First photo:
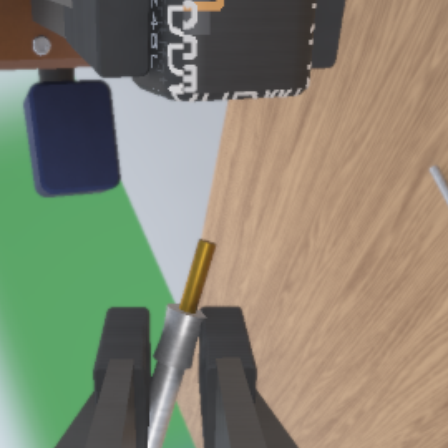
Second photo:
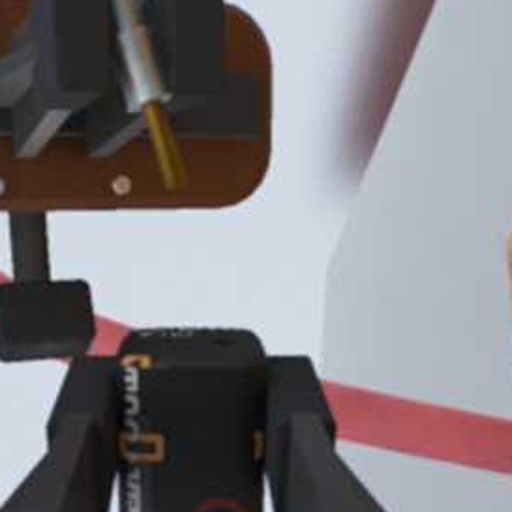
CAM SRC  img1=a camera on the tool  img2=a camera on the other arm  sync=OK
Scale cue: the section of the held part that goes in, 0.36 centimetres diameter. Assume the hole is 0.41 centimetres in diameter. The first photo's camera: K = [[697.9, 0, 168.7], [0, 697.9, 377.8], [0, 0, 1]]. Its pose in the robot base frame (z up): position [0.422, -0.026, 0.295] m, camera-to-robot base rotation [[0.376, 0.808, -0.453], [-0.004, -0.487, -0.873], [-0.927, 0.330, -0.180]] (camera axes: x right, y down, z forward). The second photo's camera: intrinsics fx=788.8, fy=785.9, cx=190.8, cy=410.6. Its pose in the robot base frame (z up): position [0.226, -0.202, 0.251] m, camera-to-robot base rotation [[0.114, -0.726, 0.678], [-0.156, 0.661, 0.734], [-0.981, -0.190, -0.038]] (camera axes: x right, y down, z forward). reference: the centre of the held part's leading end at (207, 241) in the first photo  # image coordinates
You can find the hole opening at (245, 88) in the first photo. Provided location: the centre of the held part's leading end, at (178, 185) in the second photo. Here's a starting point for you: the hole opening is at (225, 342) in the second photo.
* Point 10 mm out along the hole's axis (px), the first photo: (243, 146)
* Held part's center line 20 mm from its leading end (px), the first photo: (178, 339)
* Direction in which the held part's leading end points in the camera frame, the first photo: [0.27, -0.91, -0.31]
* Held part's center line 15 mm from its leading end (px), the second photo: (148, 96)
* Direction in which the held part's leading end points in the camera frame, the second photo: [0.32, 0.92, 0.21]
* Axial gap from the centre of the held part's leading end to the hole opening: 26 mm
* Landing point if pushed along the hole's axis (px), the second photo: (178, 338)
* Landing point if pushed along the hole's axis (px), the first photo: (210, 92)
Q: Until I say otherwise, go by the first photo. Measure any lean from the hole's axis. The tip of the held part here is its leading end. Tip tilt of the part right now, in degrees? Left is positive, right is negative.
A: -16°
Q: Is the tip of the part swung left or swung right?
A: It's swung right.
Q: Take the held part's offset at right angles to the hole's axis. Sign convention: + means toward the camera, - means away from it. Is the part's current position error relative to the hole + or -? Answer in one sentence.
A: The error is +.
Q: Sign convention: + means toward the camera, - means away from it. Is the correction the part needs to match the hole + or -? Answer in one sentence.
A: The correction is -.
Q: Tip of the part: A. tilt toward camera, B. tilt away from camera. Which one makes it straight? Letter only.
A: A
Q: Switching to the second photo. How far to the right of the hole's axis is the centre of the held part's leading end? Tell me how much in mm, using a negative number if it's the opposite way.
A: -8
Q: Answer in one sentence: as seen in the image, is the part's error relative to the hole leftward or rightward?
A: Its error is leftward.
